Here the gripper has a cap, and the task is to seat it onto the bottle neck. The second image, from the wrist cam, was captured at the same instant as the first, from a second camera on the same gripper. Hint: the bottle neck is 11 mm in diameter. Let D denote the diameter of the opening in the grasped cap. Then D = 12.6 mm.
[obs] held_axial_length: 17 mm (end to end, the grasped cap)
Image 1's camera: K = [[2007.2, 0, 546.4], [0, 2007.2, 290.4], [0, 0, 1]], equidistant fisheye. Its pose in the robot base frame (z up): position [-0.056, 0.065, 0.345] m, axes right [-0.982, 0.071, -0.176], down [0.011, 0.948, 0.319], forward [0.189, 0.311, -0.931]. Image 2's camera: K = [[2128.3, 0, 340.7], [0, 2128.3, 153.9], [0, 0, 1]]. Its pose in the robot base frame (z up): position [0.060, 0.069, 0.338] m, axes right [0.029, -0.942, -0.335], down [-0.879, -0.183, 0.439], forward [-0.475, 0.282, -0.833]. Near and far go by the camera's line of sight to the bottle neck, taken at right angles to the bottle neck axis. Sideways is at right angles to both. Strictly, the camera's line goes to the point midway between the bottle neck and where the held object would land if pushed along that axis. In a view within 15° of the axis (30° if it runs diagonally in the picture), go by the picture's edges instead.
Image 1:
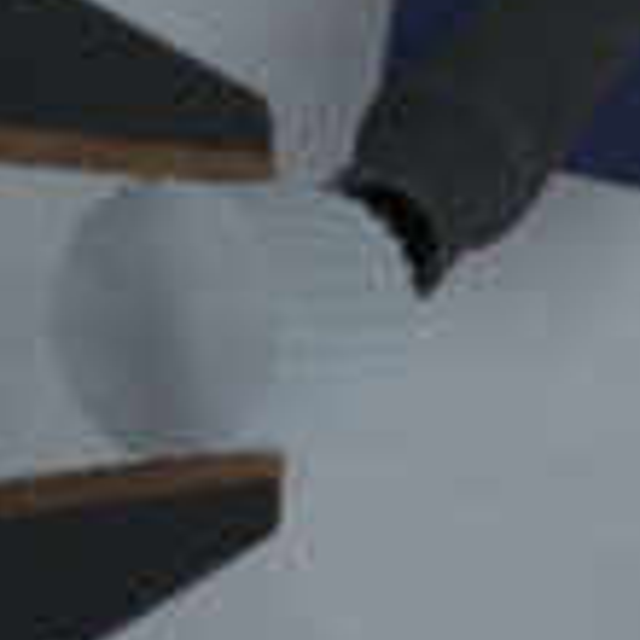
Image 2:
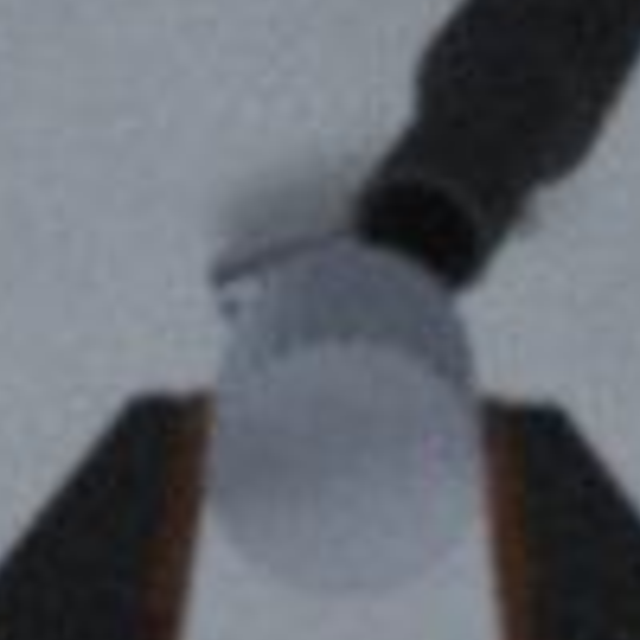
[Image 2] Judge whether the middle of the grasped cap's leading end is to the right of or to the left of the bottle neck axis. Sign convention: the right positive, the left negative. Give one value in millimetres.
0.5

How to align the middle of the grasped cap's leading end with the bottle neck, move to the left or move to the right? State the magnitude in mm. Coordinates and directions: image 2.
Left, 0.5 mm

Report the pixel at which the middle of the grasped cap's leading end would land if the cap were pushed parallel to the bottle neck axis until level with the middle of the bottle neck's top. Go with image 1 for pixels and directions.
(373, 235)

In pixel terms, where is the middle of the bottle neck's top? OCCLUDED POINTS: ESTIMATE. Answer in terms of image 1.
(375, 243)

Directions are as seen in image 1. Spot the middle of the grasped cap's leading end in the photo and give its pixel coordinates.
(305, 314)

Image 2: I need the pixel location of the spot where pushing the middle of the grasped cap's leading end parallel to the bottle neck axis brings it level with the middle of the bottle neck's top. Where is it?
(427, 236)

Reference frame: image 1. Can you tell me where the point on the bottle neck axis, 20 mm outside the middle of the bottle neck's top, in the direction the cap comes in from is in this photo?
(294, 338)

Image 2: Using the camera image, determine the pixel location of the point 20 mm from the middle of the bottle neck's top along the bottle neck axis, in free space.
(323, 384)

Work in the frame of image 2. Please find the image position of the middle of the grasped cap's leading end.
(346, 362)

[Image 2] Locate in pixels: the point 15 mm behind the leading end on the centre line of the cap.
(345, 460)

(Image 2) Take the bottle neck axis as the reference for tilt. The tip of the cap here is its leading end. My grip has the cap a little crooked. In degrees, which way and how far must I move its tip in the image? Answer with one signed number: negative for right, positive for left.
-11°

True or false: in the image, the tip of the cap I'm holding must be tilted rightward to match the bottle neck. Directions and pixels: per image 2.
True

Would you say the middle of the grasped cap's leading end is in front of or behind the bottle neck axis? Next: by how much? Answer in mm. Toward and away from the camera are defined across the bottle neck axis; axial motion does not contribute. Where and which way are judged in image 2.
In front, 0.3 mm

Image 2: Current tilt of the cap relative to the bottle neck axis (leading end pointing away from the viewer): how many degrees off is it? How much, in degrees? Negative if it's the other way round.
19

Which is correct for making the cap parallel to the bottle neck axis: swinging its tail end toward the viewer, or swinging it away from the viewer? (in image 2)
Away

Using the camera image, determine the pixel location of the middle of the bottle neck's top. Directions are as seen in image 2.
(419, 236)

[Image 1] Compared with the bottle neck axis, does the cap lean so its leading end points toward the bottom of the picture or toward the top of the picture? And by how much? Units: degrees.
Down, 17°

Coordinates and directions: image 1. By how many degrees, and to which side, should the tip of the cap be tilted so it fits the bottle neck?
13° to the left

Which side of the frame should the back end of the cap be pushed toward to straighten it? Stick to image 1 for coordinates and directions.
Right
